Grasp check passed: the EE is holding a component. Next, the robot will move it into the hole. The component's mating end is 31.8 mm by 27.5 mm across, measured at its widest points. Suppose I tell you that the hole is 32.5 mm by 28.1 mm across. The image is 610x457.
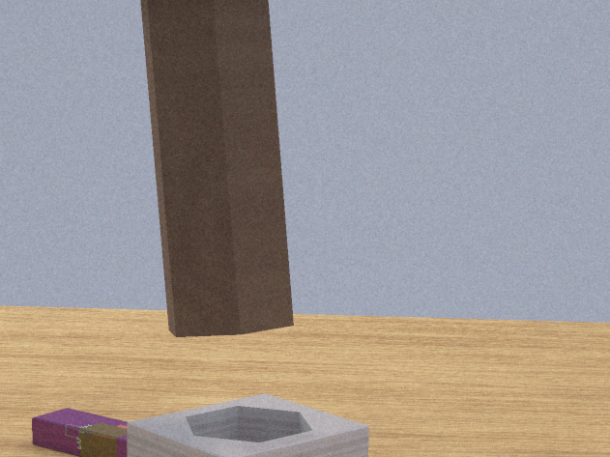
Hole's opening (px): (248, 423)
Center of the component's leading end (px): (230, 328)
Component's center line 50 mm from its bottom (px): (213, 115)
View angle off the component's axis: 84 deg
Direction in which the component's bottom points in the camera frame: [0.07, 0.99, 0.09]
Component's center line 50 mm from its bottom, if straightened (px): (231, 115)
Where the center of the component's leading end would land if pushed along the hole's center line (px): (229, 422)

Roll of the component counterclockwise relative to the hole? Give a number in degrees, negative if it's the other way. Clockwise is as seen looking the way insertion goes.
0

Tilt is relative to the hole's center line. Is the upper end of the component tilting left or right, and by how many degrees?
Left, 5 degrees

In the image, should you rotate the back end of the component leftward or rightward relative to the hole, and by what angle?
Rightward, 5°

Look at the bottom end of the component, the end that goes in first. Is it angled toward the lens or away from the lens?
toward

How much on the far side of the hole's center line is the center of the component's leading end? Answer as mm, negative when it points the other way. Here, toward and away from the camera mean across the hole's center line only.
0.8
